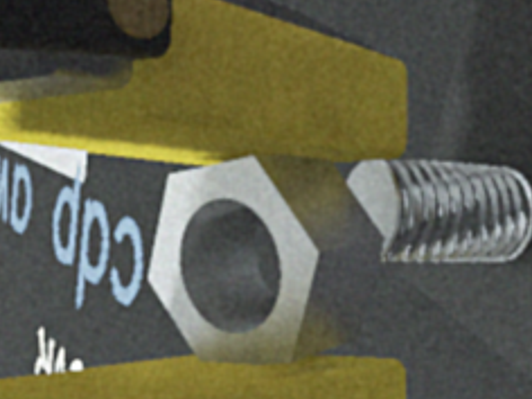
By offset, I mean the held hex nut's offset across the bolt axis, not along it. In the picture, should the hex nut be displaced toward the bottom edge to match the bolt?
No

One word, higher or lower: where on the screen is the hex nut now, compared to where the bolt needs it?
lower

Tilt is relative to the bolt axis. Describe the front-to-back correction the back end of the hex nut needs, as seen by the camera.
Leaning away from the camera

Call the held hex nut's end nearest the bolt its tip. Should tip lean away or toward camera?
toward

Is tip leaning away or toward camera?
away

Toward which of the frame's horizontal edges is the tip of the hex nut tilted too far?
Toward the top edge

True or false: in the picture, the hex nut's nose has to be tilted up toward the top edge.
False

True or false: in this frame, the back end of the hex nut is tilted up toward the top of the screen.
False
